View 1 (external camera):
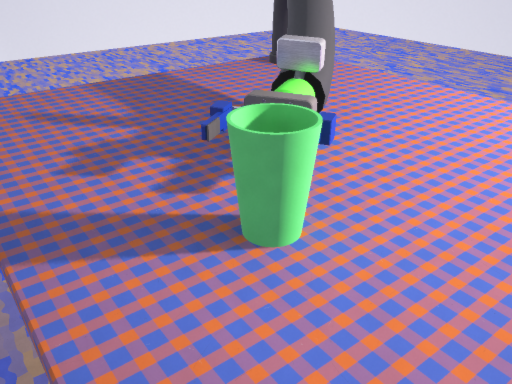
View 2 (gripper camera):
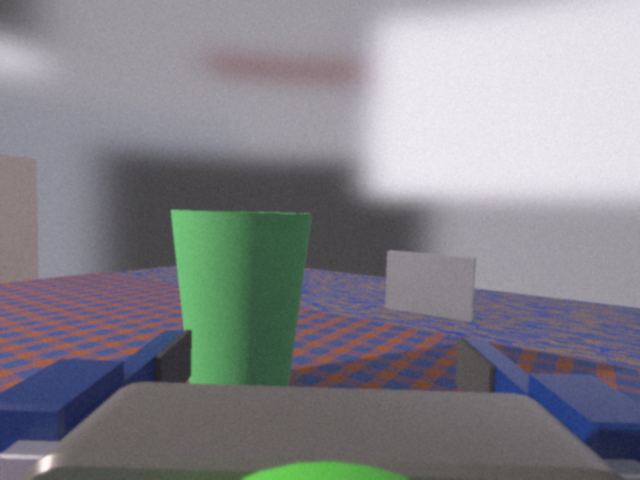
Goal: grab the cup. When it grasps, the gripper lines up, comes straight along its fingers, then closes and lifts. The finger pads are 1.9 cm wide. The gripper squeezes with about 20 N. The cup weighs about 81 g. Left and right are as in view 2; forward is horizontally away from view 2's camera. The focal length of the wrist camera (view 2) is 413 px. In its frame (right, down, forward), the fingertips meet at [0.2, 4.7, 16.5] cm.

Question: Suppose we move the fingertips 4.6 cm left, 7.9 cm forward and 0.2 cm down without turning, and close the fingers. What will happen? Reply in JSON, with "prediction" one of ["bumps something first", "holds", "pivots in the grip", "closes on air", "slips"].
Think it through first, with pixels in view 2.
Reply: Open fingertips: [155, 308] and [333, 313]
Their height above the table: 5.4 cm
Way in: clear.
The fingers overlap it by 3.2 cm from their tips.
Width at the pads: 6.8 cm
Once gripped, the pads press on it about 10° from head-on.
Weight: about 81 g
Center of mass: [242, 309]
The pads can hold that.
Answer: {"prediction": "holds"}

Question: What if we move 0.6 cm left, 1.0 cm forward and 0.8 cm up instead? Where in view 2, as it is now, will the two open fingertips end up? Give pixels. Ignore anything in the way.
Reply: [185, 327] and [435, 334]

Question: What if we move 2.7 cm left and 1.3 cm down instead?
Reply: [124, 381] and [387, 389]

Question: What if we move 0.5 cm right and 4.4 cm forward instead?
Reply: [228, 323] and [436, 329]
